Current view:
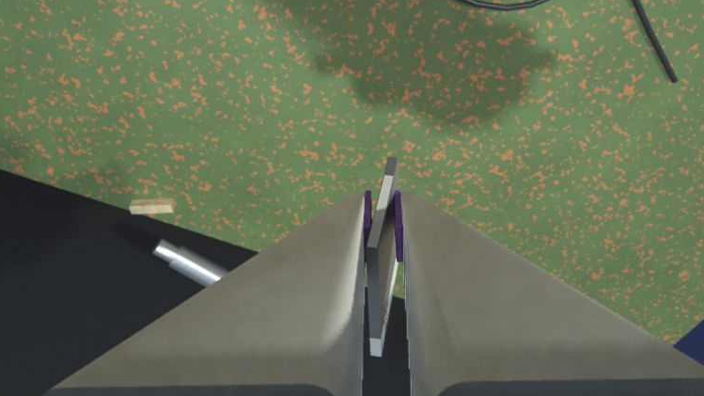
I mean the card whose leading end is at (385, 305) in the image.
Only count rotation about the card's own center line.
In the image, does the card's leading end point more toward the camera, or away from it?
away
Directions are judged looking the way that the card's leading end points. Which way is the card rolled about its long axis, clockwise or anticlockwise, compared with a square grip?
clockwise
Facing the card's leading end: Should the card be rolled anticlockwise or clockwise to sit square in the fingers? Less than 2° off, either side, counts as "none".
clockwise
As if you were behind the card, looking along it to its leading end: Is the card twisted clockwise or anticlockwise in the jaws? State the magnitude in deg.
clockwise, 10°
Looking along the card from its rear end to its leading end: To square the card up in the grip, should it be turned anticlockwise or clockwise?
anticlockwise
